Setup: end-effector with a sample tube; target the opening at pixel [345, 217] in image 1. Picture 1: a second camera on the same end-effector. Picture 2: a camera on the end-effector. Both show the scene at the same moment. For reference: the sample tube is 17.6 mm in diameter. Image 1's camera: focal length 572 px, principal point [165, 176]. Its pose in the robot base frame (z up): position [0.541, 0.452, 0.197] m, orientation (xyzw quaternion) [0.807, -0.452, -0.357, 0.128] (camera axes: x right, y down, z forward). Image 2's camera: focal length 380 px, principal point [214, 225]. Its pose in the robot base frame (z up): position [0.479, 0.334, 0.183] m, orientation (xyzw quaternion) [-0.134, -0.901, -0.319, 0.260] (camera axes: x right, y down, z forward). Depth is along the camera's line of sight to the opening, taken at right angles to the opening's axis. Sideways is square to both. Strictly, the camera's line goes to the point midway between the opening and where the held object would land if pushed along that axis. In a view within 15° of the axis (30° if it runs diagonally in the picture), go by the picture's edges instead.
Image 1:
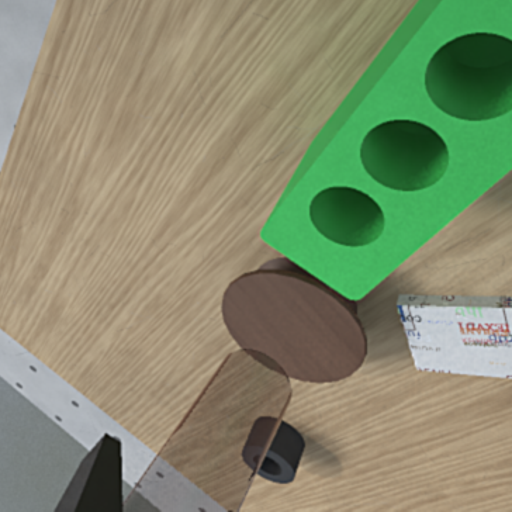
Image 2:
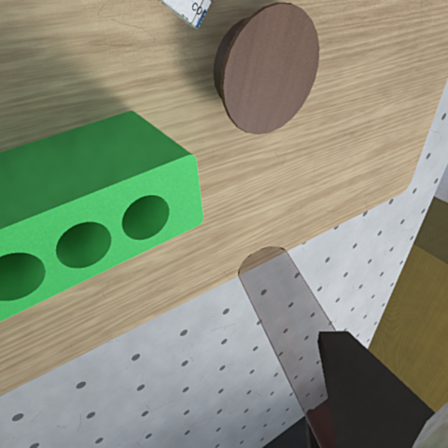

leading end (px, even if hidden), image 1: [256, 380]
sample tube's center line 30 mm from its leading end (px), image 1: [203, 470]
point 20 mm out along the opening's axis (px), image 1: [326, 264]
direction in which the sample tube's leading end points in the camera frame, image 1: [0.47, -0.27, 0.84]
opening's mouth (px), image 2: [146, 218]
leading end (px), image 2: [262, 263]
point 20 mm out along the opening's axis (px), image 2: [171, 246]
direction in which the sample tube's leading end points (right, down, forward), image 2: [-0.33, -0.69, 0.64]
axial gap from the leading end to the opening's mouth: 46.1 mm
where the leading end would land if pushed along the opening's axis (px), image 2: [189, 197]
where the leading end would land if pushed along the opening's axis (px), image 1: [311, 257]

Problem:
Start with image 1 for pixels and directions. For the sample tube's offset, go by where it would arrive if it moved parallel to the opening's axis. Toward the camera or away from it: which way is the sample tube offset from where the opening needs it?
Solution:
Away

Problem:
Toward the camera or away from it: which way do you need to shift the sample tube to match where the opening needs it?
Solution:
Toward

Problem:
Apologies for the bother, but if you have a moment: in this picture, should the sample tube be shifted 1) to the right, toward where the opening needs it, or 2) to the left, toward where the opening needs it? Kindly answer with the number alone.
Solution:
1

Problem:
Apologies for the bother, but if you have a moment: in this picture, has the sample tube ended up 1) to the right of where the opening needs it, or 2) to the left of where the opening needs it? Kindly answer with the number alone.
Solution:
2

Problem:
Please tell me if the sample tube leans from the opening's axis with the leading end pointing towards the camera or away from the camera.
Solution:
away

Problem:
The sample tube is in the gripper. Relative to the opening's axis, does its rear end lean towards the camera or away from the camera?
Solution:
towards
